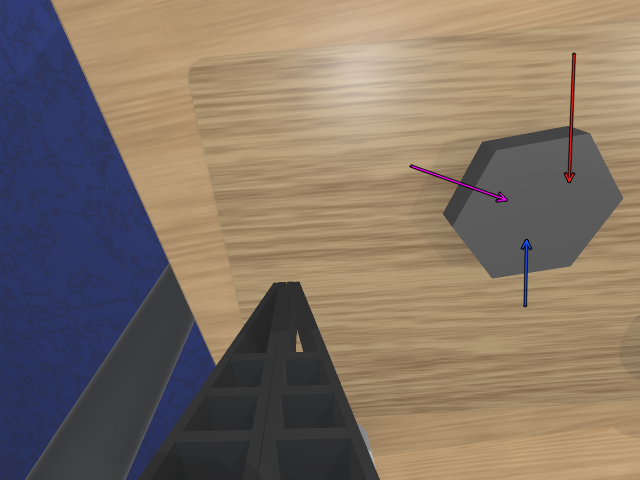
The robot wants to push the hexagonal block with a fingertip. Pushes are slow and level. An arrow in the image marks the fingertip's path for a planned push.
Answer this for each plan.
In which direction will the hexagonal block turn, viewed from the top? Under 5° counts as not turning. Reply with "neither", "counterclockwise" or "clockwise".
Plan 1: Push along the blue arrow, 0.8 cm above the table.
neither
